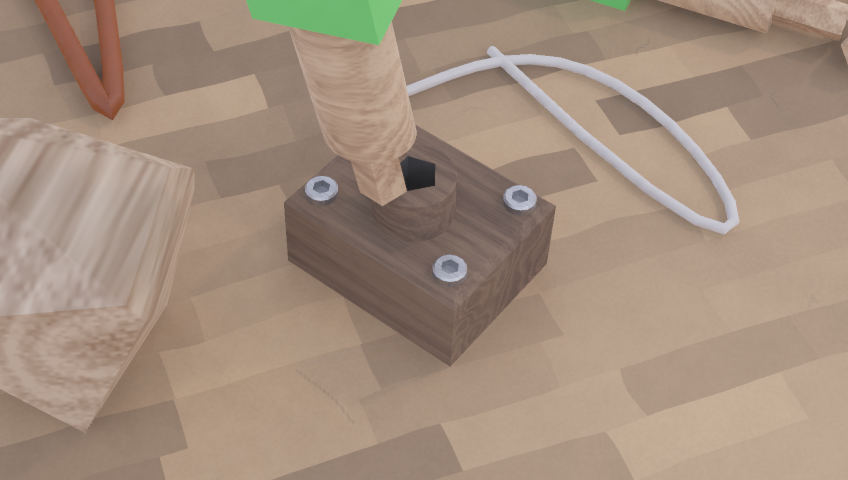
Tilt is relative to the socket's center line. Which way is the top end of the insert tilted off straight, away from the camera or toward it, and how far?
Toward the camera, 6 degrees
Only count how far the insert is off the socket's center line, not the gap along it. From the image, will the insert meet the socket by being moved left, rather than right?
No
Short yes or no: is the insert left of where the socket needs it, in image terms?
Yes
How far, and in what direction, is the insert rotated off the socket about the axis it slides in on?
16 degrees counterclockwise
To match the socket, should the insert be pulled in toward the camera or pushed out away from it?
Pushed out
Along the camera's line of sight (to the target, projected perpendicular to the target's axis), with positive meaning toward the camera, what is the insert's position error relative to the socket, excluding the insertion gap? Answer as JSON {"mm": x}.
{"mm": 4.5}
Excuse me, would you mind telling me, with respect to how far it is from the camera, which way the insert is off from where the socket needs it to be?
Too near the camera
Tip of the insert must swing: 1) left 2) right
1
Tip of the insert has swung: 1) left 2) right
2
